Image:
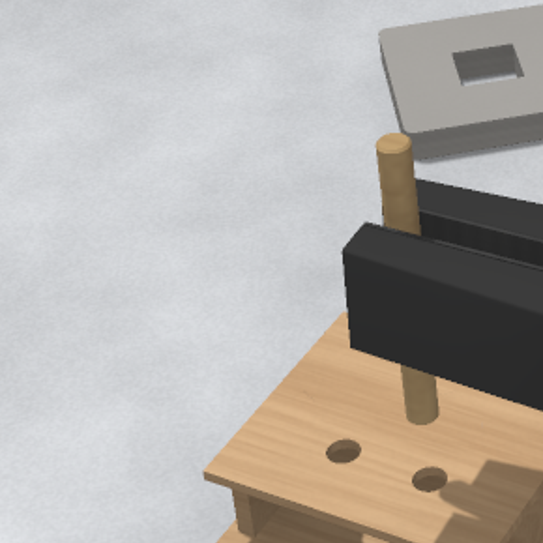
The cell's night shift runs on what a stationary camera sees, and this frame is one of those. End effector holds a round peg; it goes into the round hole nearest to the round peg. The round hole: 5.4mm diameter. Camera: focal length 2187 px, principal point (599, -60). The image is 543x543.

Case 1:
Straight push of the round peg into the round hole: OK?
Yes. It's lined up and straight, so guide it straight in.
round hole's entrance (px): (429, 479)
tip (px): (422, 415)
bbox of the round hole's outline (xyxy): [412, 466, 447, 492]
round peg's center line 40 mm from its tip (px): (399, 196)
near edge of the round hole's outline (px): (431, 491)
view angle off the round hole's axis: 46.8°
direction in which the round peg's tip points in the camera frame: [0.04, 0.87, 0.49]
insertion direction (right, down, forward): [0.04, 0.87, 0.50]
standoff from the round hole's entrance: 12.7 mm
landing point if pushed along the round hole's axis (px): (429, 479)
